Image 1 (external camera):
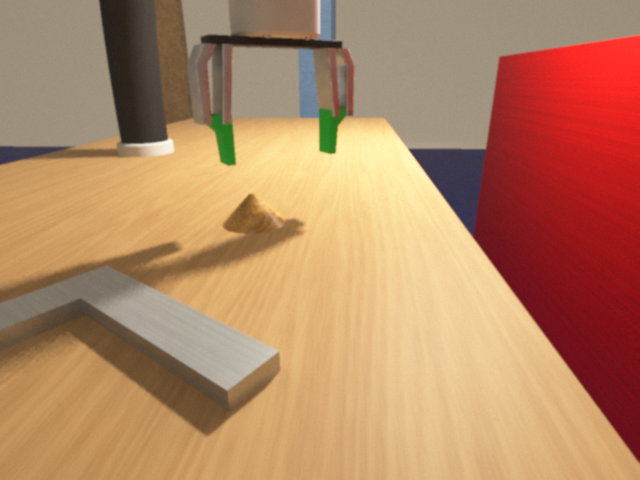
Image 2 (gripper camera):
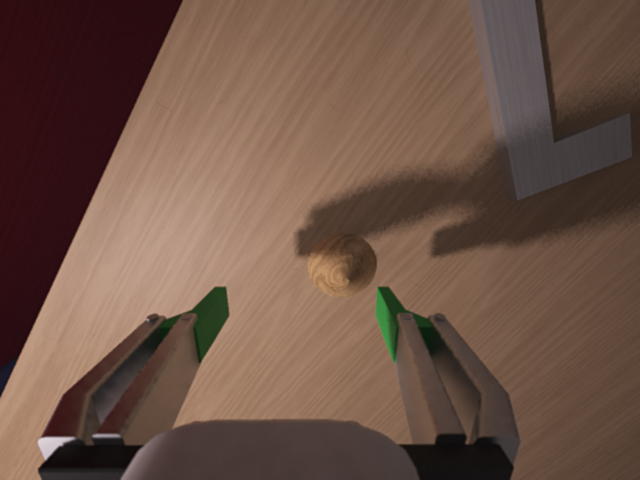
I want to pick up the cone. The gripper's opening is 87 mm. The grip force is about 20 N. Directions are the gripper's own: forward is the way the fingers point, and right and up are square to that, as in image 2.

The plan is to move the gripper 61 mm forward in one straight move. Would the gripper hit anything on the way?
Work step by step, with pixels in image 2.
Path of the gripper's tip: [302, 301] to [306, 262]
Height above the table: 54 mm to -7 mm
After 41 mm, a finger hits the cone at [364, 274].
Answer: Yes

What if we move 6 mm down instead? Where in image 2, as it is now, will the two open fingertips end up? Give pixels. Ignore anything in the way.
[229, 311] and [375, 310]

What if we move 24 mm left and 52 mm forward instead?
[219, 266] and [330, 266]
